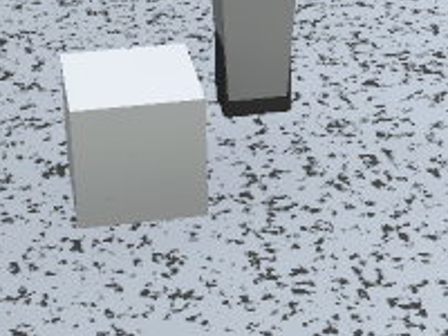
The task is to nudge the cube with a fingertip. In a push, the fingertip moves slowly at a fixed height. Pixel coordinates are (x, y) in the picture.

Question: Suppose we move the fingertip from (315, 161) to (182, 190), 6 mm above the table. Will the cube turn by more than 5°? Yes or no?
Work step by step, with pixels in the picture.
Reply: In the picture, it goes mostly left.
The center of mass is at (132, 133). Projected to the push's height, it's at (134, 169).
The push's line passes below the center of mass.
Pushing left, below the center of mass, turns it clockwise.
Answer: Yes
